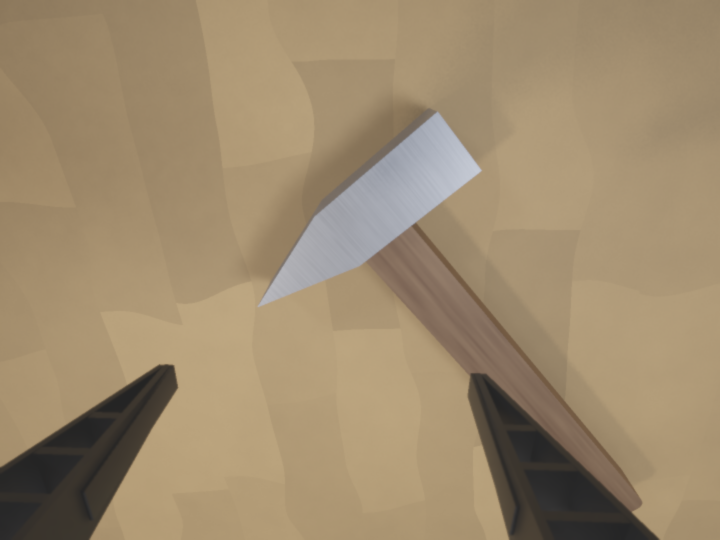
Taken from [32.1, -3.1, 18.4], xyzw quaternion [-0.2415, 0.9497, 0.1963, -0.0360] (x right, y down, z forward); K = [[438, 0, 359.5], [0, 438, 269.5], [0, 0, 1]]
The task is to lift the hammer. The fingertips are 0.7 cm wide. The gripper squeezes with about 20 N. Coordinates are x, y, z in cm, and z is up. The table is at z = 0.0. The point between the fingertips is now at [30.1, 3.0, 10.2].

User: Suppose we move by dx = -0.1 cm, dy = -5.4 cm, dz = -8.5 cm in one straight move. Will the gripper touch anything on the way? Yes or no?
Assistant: No

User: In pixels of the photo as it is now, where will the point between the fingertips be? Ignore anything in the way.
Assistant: [415, 128]

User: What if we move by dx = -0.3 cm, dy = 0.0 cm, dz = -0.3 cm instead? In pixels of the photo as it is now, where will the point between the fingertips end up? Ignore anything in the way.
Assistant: [333, 378]

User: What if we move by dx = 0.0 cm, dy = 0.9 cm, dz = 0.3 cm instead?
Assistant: [303, 415]

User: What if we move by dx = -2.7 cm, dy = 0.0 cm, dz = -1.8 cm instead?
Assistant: [416, 380]

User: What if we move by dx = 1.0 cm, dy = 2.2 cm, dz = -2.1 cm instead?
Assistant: [264, 374]

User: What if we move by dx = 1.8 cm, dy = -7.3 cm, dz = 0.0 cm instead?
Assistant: [422, 16]

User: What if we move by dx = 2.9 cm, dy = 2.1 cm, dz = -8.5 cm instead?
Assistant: [259, 261]
